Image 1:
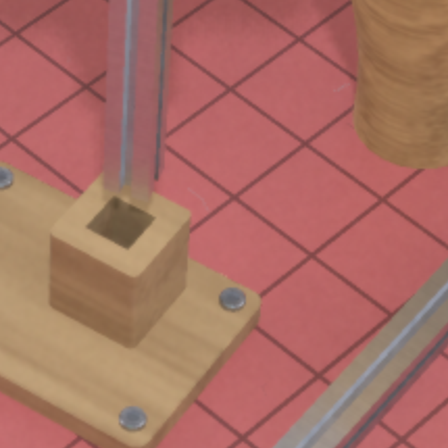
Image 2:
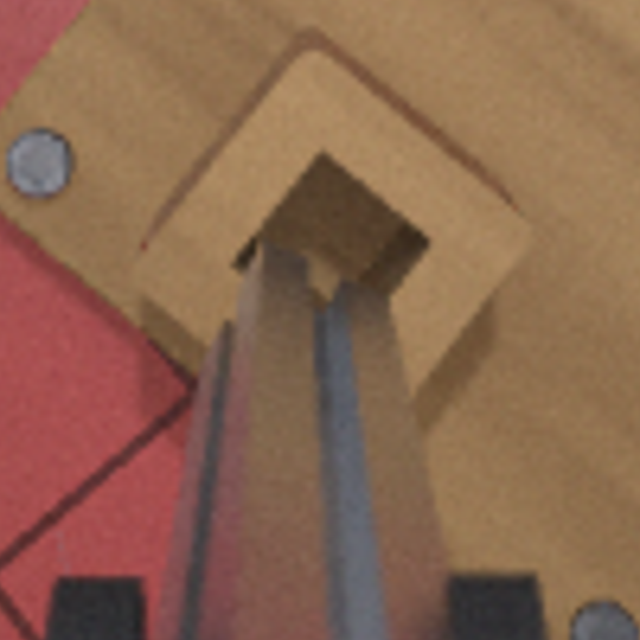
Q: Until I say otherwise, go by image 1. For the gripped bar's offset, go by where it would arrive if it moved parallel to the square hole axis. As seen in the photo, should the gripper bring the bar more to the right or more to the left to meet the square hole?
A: It should bring it more to the left.

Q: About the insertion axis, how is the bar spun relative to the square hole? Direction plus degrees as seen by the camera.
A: CCW 13°

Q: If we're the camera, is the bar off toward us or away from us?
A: away from us

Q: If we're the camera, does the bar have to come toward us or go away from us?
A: toward us
